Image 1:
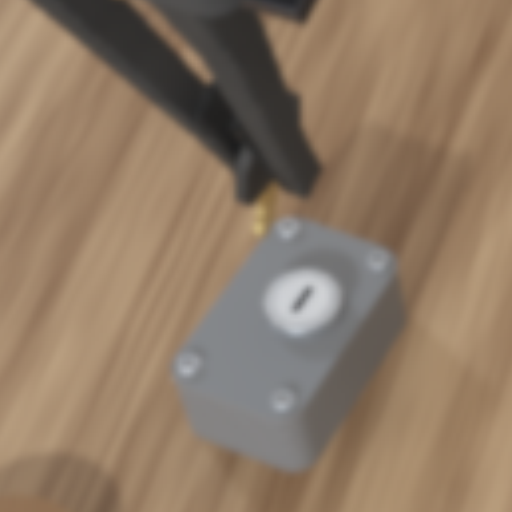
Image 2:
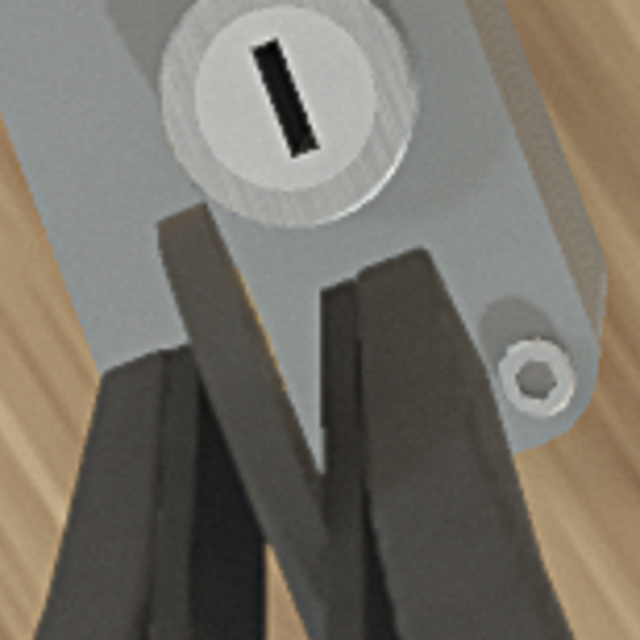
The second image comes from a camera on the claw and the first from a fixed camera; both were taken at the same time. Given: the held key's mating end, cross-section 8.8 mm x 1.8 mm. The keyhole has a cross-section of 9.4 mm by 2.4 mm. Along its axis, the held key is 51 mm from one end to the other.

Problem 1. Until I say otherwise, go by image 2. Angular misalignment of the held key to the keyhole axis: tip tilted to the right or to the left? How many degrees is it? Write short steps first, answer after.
Tip at (249, 326)
50 mm back along its center line: (289, 515)
If it were straight, that would be at (97, 600)
The difference has a component of 188.5 px to the right
At about 19.74 px/mm, that's 188.5 / 19.74 = 9.5 mm
Its back end leans asin(9.5 / 50) = 11° that way, so its tip points to the left
Answer: 11° left
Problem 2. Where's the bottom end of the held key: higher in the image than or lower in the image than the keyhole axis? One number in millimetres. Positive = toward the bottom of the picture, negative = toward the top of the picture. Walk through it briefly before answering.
Tip at (249, 326), keyhole at (284, 98)
Gap along the axis ≈ 38.4 mm
Pushed straight in, it lands at (321, 195)
Its miss has a component of 96.7 px toward the bottom of the picture
Scale that way ≈ 12.44 px/mm
Offset = 96.7 / 12.44 = 7.8 mm
Answer: 7.8
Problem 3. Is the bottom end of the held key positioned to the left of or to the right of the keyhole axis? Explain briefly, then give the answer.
Tip at (249, 326), keyhole at (284, 98)
Gap along the axis ≈ 38.4 mm
Pushed straight in, it lands at (321, 195)
Its miss has a component of 36.5 px to the right
Scale that way ≈ 12.25 px/mm
Offset = 36.5 / 12.25 = 3.0 mm
Answer: Right
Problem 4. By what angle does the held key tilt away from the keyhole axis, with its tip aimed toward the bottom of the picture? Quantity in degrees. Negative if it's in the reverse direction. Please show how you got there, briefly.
Tip at (249, 326)
50 mm back along its center line: (289, 515)
If it were straight, that would be at (97, 600)
The difference has a component of 87.2 px toward the top of the picture
At about 20.22 px/mm, that's 87.2 / 20.22 = 4.3 mm
Its back end leans asin(4.3 / 50) = 5° that way, so its tip points toward the bottom of the picture
Answer: 5
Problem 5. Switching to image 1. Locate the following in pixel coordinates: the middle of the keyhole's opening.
(302, 299)
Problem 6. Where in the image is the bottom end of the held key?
(263, 233)
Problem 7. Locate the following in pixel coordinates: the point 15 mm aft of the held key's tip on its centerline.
(265, 200)
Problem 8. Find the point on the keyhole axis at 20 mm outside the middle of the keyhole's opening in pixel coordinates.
(291, 254)
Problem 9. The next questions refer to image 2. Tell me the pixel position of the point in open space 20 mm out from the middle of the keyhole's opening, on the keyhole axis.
(247, 150)
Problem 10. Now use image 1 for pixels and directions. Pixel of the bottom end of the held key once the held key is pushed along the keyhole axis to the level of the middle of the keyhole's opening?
(286, 321)
